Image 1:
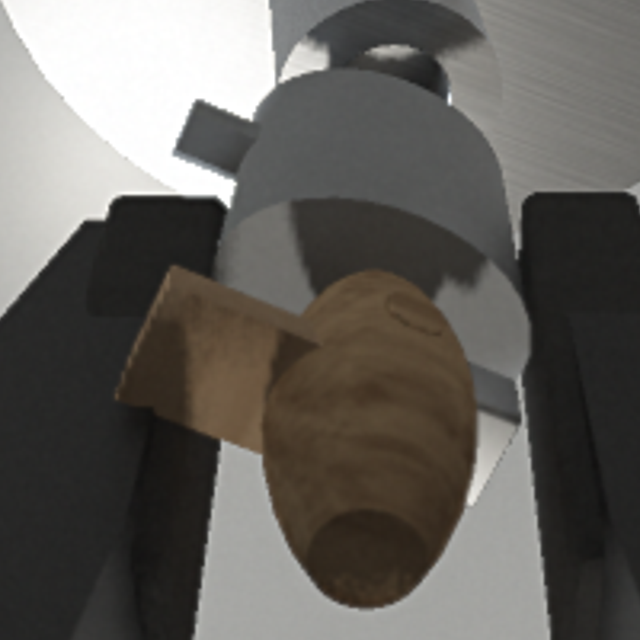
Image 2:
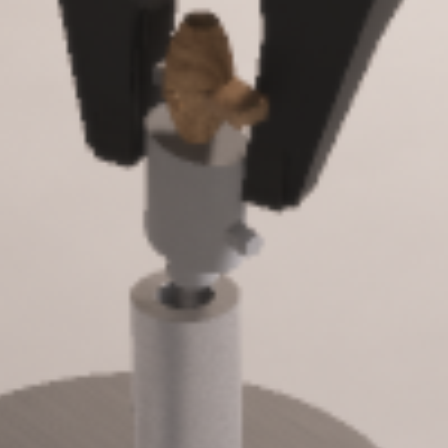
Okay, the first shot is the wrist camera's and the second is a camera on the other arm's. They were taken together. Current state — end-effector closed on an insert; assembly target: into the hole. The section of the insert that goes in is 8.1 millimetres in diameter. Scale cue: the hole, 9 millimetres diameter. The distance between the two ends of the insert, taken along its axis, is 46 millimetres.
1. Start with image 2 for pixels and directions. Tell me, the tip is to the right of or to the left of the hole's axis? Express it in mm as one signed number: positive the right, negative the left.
1
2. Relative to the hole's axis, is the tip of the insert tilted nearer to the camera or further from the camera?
Further
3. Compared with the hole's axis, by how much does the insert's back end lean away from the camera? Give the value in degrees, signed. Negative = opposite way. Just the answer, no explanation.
-11
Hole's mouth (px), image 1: (391, 98)
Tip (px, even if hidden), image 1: (378, 126)
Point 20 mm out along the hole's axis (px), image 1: (426, 258)
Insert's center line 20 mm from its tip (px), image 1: (374, 257)
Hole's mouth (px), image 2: (185, 294)
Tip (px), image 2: (192, 272)
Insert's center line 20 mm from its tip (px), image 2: (196, 167)
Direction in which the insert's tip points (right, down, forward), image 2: [-0.02, 0.89, 0.46]
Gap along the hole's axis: 4 mm
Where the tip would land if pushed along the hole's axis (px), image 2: (193, 296)
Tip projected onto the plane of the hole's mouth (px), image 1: (372, 98)
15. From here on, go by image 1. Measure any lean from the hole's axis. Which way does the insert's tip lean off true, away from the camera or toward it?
Away
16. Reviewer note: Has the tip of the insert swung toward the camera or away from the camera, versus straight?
The tip has swung 10° away from the camera.
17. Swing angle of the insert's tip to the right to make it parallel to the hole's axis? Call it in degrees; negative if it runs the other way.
-5
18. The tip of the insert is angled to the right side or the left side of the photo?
It is angled to the right side.
